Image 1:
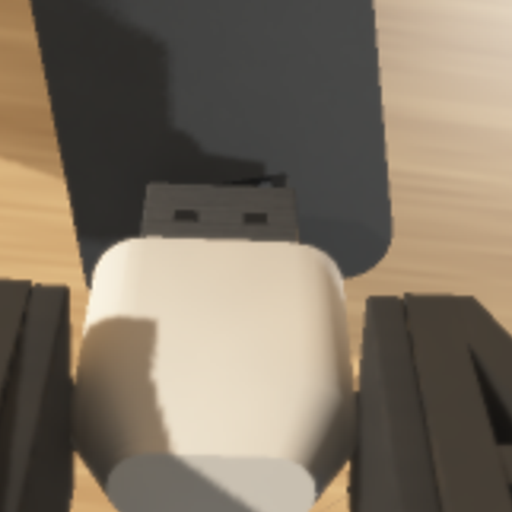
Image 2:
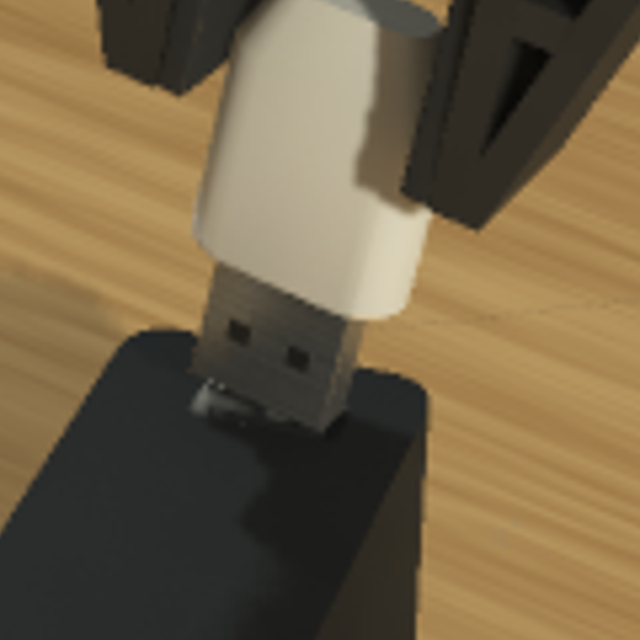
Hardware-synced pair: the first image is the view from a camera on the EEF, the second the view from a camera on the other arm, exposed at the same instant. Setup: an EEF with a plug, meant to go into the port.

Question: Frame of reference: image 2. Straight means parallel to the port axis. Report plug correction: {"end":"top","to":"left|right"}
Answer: {"end":"top","to":"left"}

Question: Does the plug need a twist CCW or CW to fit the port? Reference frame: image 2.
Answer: It needs a 9° twist CCW.

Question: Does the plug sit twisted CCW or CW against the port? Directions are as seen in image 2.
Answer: It sits twisted 9° CW.

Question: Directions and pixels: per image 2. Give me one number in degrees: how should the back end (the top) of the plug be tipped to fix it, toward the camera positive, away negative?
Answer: +2°

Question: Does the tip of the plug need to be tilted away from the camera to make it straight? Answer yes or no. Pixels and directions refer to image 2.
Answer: yes

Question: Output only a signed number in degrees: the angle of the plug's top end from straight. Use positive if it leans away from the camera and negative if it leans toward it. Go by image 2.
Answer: 2

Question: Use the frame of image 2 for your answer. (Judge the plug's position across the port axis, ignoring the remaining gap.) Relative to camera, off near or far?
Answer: Near
